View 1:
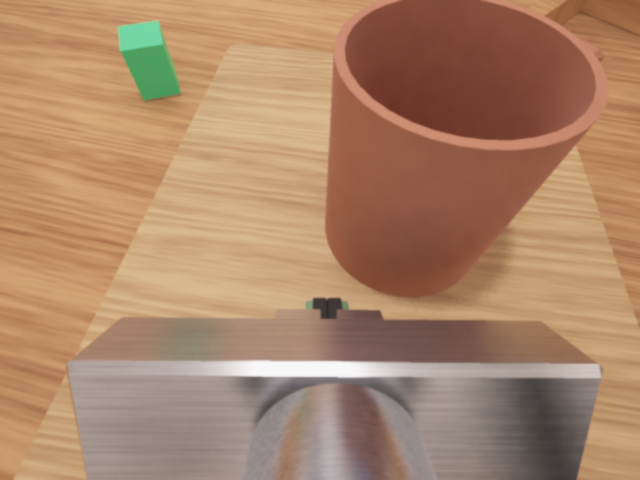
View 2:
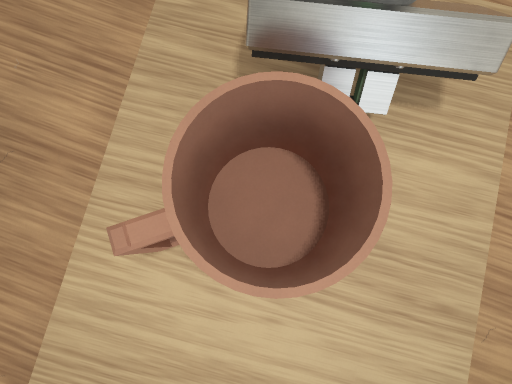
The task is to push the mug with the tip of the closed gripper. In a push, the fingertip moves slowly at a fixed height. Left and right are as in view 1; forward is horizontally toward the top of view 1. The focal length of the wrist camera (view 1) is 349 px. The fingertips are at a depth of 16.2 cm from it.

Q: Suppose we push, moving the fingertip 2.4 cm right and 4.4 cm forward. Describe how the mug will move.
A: It slides, and turns clockwise by about 10° (seen from above).

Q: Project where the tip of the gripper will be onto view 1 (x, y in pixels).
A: [371, 232]

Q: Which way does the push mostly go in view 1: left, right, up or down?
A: up

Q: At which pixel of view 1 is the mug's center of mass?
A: [430, 171]

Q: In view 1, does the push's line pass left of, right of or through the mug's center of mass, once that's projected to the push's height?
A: Left of it
